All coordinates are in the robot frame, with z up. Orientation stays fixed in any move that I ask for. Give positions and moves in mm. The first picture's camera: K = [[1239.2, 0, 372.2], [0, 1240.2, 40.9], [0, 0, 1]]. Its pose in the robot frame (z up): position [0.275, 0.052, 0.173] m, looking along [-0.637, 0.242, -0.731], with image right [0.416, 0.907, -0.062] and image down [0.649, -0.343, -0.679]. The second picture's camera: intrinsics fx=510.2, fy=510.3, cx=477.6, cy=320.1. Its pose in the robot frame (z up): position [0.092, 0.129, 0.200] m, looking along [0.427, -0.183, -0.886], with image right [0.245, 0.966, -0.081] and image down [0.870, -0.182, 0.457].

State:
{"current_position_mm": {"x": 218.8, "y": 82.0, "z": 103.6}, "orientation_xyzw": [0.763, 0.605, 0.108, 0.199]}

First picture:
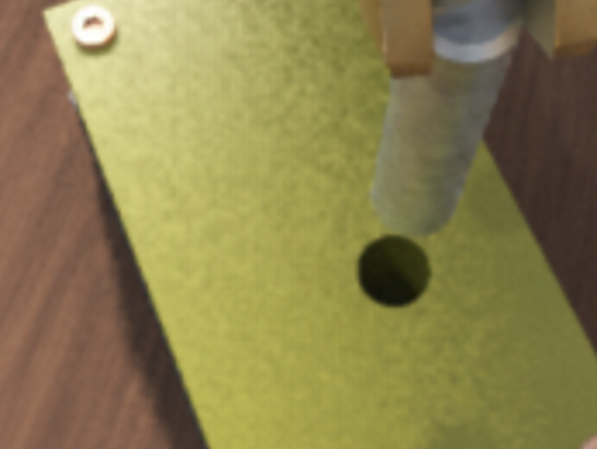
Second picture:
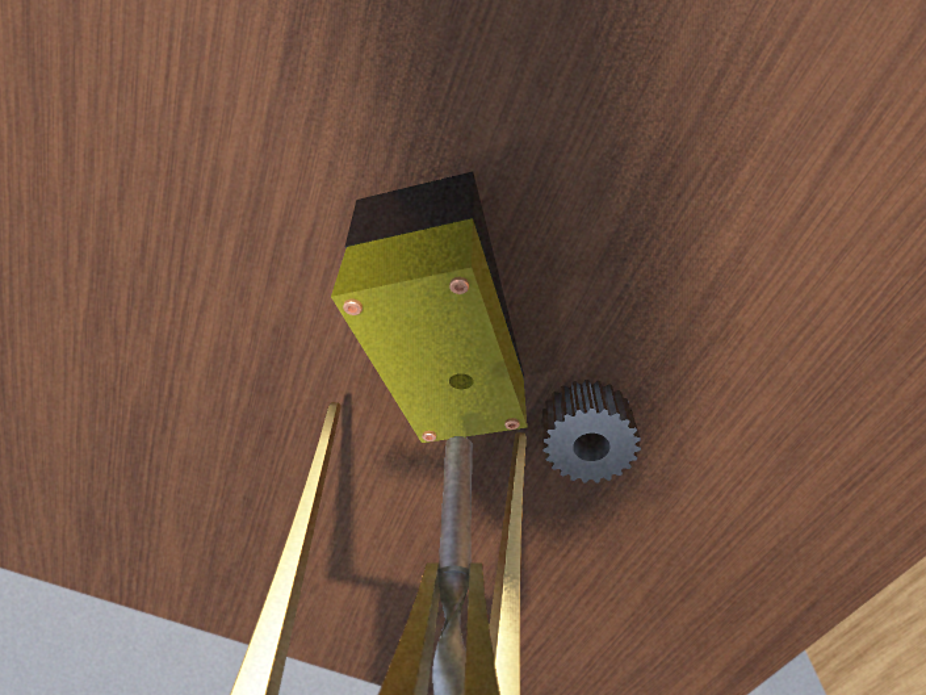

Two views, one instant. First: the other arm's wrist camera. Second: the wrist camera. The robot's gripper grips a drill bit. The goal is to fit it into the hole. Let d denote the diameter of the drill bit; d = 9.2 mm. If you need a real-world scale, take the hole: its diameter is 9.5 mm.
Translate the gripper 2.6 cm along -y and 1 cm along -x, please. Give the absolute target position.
{"x": 208.8, "y": 56.0, "z": 103.6}
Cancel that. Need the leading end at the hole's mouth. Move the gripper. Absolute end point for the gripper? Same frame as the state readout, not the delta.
{"x": 210.8, "y": 82.0, "z": 78.0}
